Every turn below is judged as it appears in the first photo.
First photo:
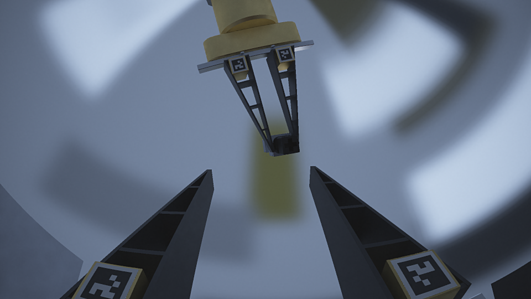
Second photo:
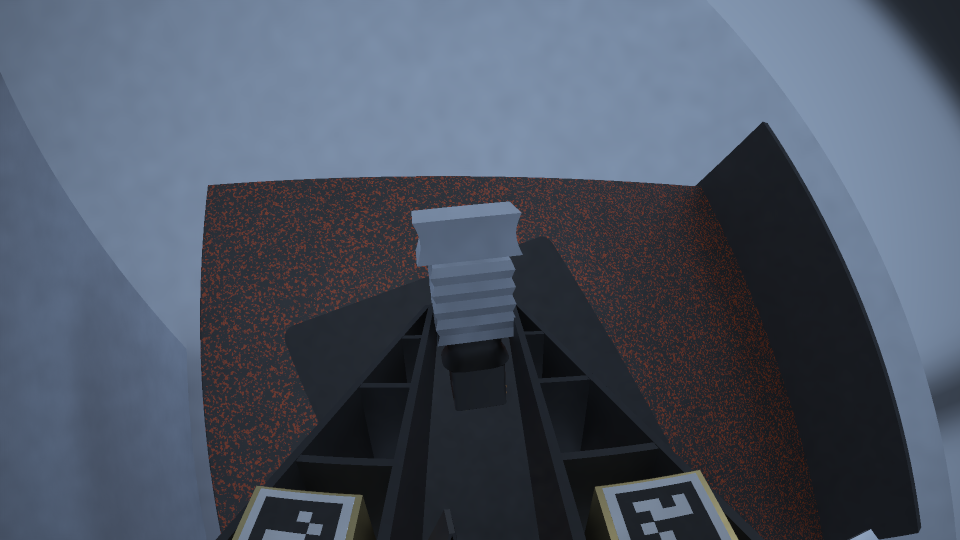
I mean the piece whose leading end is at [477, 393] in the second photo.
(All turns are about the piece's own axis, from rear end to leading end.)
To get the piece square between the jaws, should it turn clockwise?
no
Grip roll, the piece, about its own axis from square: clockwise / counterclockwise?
clockwise
